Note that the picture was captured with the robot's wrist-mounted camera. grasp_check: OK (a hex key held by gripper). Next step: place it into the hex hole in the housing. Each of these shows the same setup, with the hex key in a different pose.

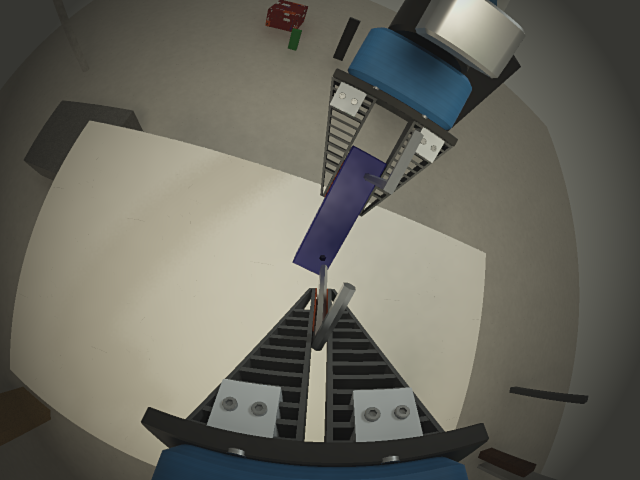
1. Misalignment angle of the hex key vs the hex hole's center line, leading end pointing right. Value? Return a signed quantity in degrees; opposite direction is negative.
0
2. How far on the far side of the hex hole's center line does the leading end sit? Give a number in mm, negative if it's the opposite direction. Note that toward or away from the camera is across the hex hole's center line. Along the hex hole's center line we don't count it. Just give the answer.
-3
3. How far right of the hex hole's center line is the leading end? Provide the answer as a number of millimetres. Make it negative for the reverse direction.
1
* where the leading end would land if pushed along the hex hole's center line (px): (324, 254)

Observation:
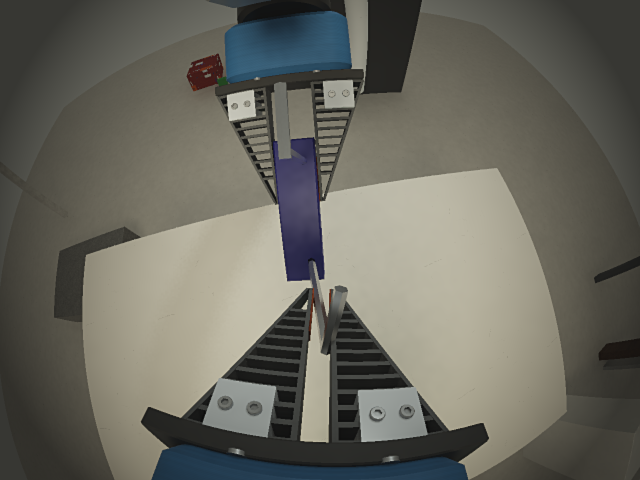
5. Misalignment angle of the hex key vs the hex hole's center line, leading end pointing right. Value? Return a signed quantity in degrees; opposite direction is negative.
-8
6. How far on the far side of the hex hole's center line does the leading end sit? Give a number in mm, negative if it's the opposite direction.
-2
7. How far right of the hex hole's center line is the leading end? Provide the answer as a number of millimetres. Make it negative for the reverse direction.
0
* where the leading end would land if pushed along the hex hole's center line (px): (312, 258)

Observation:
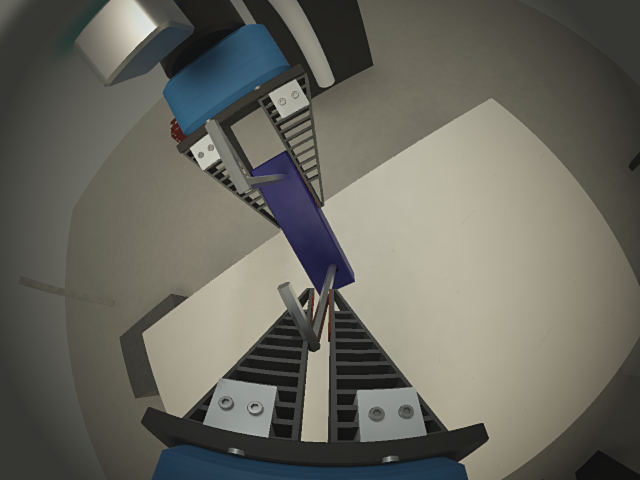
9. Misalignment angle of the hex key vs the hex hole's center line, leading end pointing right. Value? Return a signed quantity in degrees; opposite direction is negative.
4
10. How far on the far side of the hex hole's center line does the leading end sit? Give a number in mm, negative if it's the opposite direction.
-2
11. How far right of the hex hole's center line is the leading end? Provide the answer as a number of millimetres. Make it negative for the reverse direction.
-1
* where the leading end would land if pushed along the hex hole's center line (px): (332, 265)

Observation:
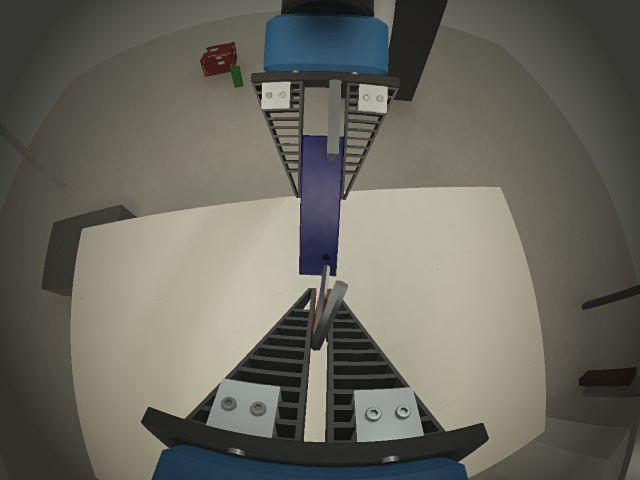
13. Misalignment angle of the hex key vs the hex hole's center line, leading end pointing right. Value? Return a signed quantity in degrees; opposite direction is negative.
2
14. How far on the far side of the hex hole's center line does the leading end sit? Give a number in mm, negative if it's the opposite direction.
3
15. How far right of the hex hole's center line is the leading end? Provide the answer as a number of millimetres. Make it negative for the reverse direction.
0
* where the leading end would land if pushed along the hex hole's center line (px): (326, 261)

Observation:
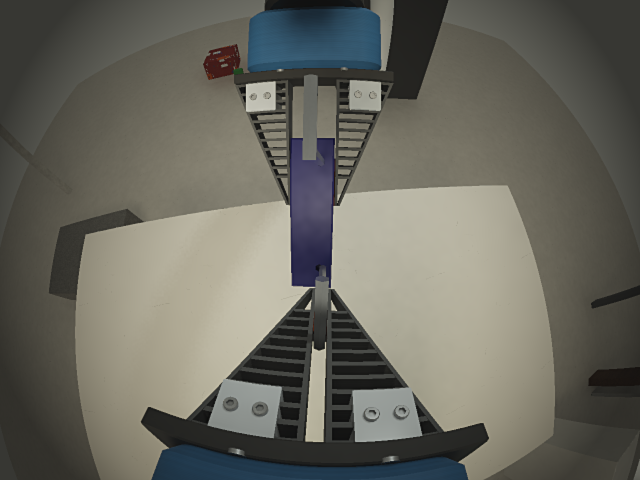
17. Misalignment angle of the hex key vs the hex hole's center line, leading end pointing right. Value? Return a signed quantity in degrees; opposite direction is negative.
-2
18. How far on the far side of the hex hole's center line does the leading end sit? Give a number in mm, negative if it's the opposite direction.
0
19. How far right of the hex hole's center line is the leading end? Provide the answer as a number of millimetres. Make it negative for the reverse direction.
2
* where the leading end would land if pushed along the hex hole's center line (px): (322, 267)

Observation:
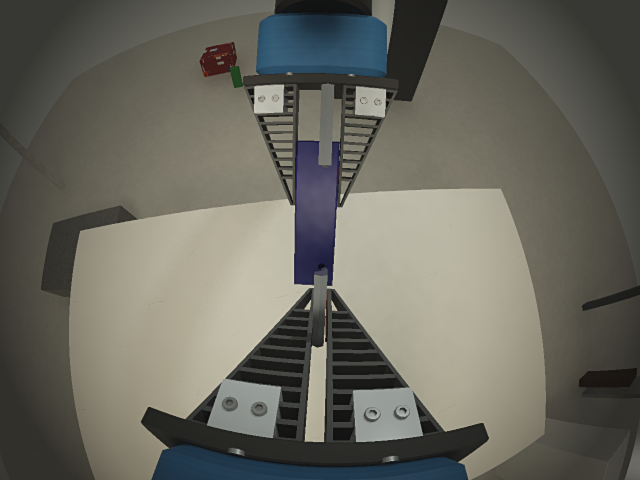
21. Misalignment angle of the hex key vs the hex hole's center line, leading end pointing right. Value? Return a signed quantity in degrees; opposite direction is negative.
1
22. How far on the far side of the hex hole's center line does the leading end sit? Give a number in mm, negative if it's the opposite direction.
0
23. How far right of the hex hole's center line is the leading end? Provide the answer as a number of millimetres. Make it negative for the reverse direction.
2
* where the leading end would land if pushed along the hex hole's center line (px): (324, 267)

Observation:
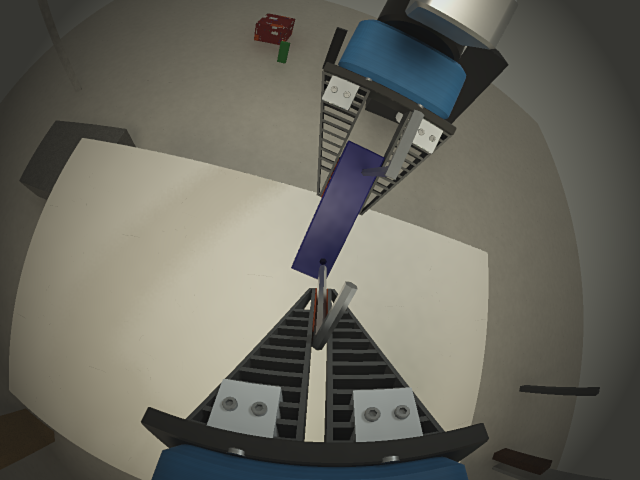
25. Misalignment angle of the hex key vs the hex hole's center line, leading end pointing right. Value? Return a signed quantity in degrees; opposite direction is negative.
0
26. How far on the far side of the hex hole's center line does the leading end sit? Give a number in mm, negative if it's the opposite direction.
0
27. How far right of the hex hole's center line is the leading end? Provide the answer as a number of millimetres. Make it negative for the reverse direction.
0
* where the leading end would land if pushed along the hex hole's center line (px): (323, 261)

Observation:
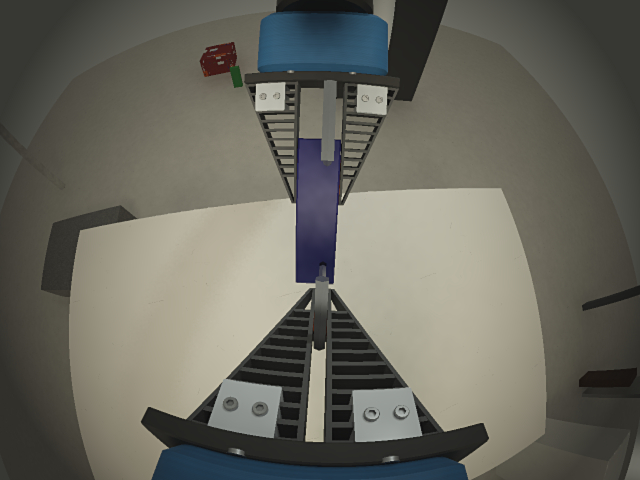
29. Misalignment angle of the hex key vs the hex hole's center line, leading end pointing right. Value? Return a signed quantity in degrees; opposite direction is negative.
0
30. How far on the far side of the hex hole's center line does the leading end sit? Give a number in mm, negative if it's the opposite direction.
0
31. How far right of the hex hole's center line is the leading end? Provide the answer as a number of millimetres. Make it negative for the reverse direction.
0
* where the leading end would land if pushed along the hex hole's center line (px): (322, 265)
